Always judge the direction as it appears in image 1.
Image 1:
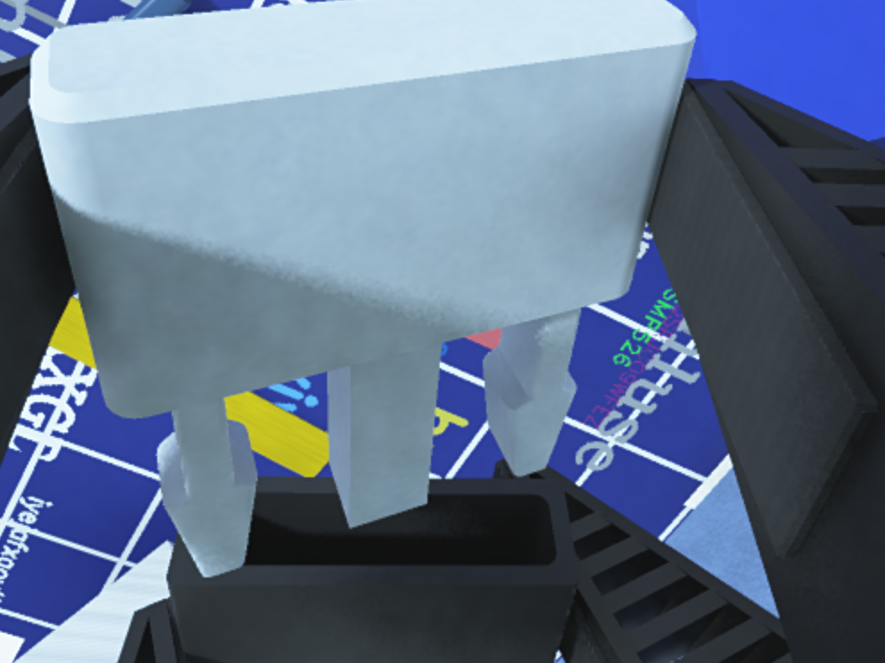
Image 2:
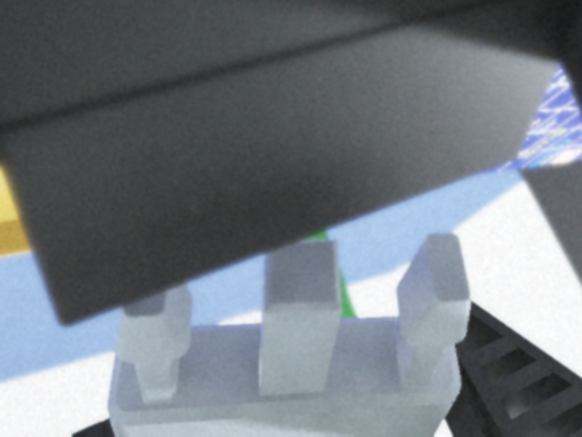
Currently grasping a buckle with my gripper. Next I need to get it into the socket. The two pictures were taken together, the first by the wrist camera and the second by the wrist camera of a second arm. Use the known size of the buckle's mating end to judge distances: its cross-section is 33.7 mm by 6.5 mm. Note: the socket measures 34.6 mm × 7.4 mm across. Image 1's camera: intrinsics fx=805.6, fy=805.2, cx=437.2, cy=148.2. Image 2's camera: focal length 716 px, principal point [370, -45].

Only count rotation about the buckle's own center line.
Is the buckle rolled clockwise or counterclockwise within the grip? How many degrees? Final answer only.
Counterclockwise, 20°
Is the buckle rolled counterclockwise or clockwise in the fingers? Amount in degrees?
Counterclockwise, 20°
